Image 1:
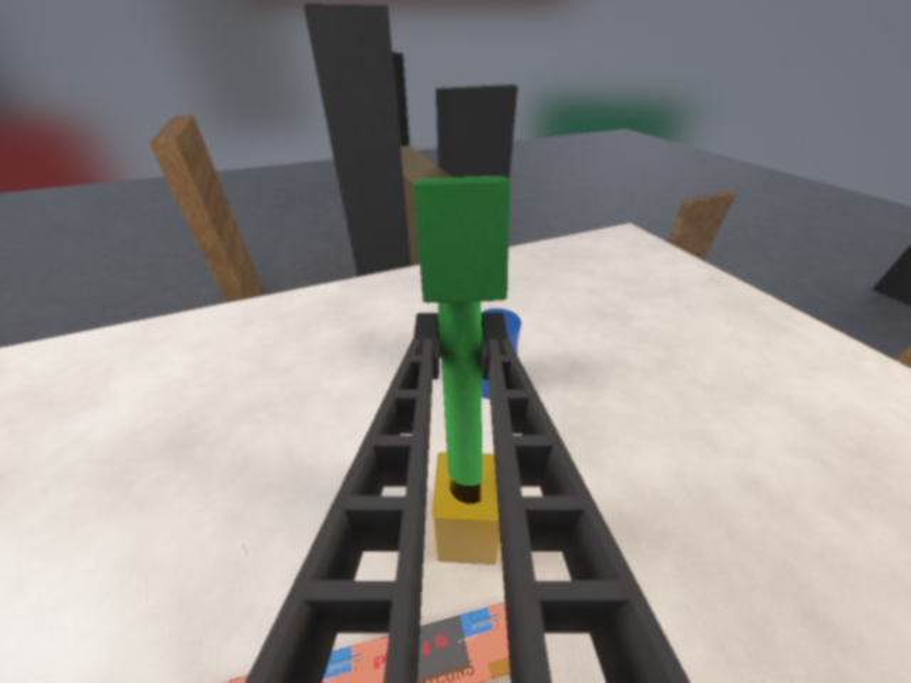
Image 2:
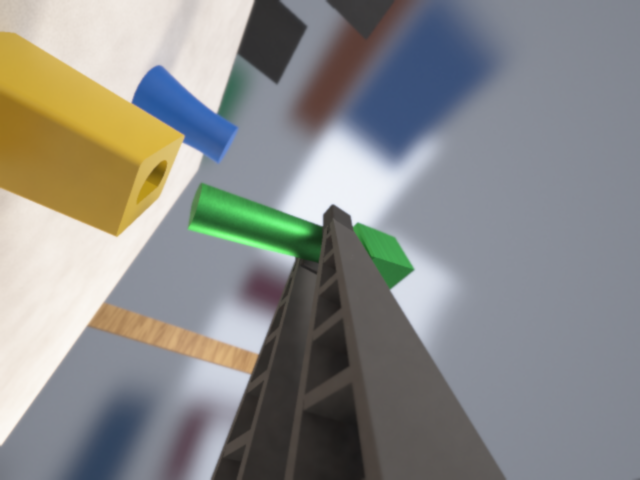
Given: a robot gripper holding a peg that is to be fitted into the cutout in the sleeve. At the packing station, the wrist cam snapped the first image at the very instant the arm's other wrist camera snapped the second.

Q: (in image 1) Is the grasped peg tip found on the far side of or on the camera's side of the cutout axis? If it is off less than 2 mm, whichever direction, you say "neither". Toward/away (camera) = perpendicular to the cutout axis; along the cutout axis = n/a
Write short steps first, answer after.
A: Image 1: tip at [469, 468], cutout at [469, 483]
Image 2: tip at [193, 206], cutout at [152, 183]
Let g be the gap along the axis, d the offset away from image 1's camera, and s the offset to the right in image 1
s ≈ -0.5 mm
In image 1 it looks 5.4 mm out along the axis: 0.48 g + 0.88 d = 5.4
In image 2 it looks 13.4 mm out along the axis: 0.98 g + 0.18 d + 0.12 s = 13.4
Solving: g = 14.0 mm, d = -1.5 mm
Answer: neither
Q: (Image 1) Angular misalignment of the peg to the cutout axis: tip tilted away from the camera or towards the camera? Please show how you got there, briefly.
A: Tip at [469, 468]
50 mm back along its center line: [466, 355]
If it were straight, that would be at [473, 380]
The difference has a component of 29.4 px away from the camera
At about 2.2 px/mm, that's 29.4 / 2.2 = 13.4 mm
Its back end leans asin(13.4 / 50) = 16° that way, so its tip points towards the camera
Answer: towards
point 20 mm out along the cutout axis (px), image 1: [470, 457]
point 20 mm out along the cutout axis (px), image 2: [211, 213]
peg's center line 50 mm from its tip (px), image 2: [312, 242]
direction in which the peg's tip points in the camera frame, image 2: [-0.80, -0.25, -0.55]
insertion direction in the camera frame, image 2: [-0.81, -0.46, -0.37]
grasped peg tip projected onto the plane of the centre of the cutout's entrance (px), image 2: [150, 183]
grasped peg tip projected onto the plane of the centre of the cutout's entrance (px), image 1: [468, 486]
